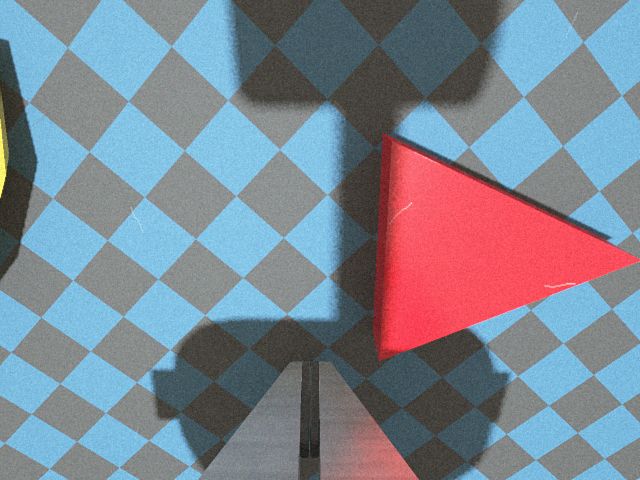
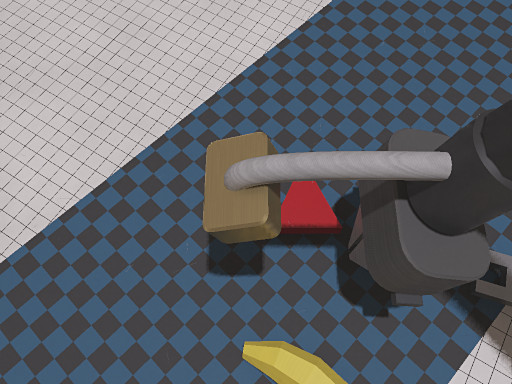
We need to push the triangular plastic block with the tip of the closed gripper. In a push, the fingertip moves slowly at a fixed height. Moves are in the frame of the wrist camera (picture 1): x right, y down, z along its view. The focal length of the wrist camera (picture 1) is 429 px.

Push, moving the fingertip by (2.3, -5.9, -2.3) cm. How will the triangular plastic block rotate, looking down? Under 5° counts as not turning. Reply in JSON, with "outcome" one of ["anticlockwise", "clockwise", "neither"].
{"outcome": "clockwise"}
